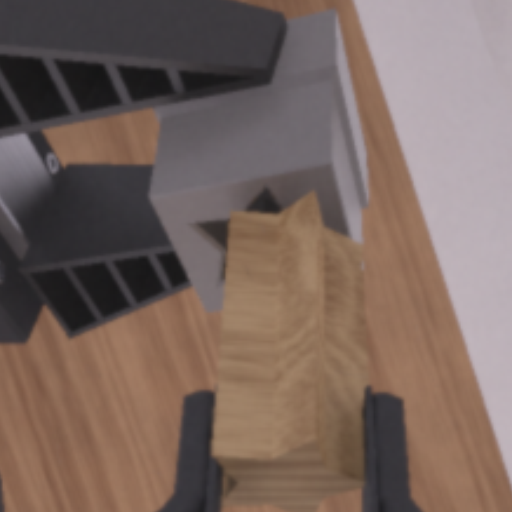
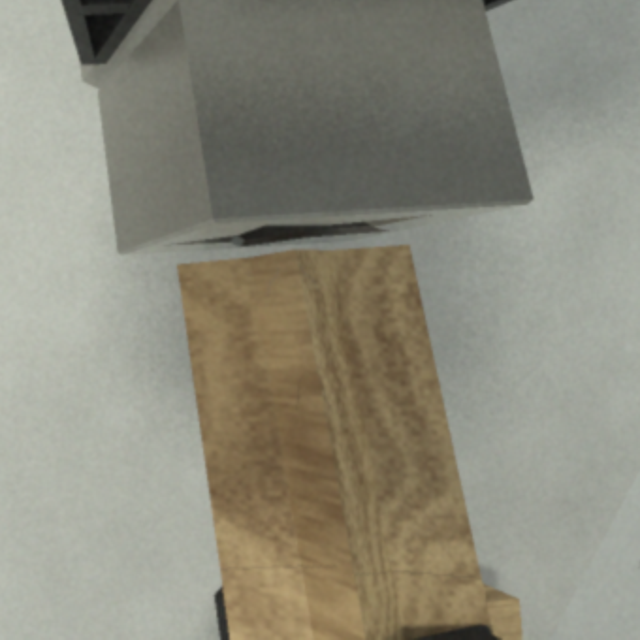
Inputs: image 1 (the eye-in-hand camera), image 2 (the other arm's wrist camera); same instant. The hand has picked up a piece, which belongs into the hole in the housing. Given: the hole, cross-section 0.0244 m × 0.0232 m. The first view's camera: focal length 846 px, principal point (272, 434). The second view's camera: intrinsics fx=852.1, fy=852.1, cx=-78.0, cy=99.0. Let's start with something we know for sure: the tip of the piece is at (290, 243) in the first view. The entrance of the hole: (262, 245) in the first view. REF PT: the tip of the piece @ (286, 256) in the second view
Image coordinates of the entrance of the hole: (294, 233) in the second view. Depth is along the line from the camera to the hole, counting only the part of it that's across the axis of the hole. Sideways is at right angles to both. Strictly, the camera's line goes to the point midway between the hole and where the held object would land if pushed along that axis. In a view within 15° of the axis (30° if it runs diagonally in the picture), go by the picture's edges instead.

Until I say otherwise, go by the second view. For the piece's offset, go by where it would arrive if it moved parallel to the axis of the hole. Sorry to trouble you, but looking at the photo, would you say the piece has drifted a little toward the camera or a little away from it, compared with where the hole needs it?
away
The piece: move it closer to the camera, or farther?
Closer
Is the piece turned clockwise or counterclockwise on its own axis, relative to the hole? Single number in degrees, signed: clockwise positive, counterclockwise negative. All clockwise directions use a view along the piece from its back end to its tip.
14.3
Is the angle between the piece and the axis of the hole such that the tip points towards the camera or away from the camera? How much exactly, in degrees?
0.0°
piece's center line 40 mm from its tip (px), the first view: (286, 433)
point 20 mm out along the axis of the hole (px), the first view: (259, 331)
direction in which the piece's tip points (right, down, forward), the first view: [0.02, -0.84, 0.55]
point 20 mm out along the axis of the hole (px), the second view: (329, 429)
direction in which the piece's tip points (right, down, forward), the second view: [-0.07, -0.96, 0.27]
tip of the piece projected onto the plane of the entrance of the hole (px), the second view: (283, 238)
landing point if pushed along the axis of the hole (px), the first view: (290, 235)
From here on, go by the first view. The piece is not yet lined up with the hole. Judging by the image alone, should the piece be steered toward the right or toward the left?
Toward the left
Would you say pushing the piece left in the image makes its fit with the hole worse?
No
